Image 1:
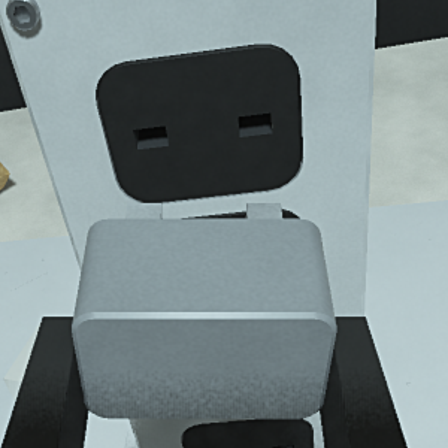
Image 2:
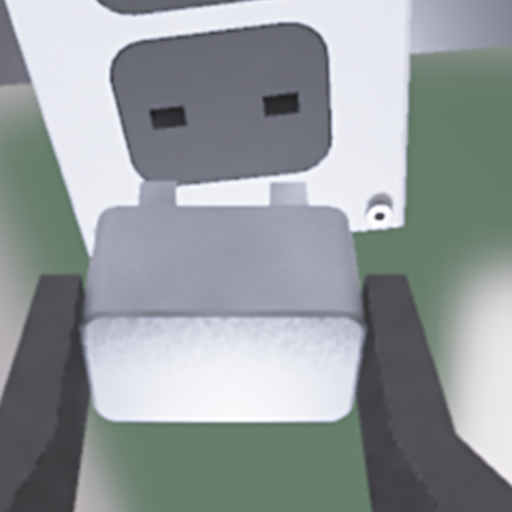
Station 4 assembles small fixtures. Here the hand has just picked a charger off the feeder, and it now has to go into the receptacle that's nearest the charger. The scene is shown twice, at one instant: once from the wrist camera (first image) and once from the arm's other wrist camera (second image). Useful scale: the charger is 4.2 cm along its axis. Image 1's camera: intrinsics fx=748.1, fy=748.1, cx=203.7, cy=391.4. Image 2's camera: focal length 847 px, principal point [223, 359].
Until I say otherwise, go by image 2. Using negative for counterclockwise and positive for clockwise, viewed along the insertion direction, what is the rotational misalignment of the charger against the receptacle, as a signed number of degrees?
+8°
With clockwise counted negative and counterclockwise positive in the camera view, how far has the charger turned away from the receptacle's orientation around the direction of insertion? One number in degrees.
-8°
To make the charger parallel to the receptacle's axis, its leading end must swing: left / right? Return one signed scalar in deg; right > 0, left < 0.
0
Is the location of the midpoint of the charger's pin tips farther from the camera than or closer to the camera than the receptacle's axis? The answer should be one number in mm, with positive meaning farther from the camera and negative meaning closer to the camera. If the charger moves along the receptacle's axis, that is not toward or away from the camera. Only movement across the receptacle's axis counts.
-1.3
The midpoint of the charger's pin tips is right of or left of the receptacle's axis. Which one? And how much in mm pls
left, 0.3 mm
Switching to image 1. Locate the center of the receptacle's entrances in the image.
[202, 131]
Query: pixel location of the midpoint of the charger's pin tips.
[204, 210]
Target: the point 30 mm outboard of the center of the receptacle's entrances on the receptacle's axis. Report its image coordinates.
[202, 216]
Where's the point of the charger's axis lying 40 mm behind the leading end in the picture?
[204, 365]
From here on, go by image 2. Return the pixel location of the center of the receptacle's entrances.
[224, 111]
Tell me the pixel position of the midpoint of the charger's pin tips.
[223, 189]
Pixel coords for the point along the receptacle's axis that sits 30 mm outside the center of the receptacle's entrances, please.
[224, 209]
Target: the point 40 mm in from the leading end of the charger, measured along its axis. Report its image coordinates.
[223, 364]
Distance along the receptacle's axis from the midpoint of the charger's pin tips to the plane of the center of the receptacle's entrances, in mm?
26.2 mm
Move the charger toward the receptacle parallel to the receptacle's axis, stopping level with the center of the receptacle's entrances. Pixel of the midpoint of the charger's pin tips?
[223, 105]
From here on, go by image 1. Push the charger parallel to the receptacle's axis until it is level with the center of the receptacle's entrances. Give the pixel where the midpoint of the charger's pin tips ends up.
[204, 137]
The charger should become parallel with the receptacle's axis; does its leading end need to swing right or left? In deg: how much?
0 degrees
